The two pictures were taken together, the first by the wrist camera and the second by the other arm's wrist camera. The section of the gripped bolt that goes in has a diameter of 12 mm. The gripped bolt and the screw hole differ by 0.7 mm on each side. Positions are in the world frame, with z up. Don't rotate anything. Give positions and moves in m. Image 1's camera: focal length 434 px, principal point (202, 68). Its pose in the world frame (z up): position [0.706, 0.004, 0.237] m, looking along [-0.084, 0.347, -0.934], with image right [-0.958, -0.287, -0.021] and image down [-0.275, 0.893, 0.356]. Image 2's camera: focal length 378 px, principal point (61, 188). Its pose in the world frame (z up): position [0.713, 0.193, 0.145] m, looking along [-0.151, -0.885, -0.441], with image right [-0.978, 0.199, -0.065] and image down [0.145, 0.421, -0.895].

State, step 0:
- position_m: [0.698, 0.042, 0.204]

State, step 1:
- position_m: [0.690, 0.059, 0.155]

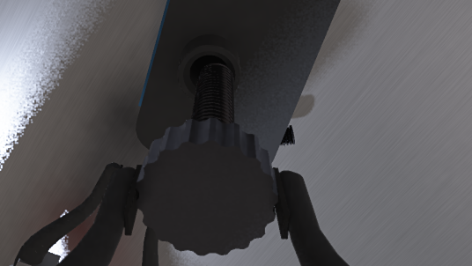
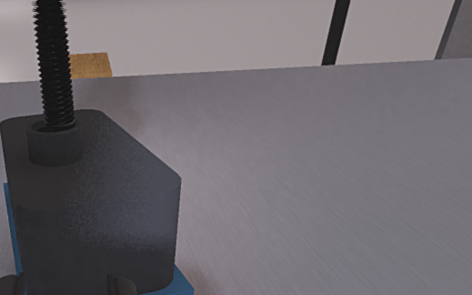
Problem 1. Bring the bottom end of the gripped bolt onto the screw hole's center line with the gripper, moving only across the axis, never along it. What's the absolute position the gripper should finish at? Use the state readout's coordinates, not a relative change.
[0.692, 0.059, 0.155]
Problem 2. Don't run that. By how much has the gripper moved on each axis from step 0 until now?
[-0.008, 0.017, -0.049]
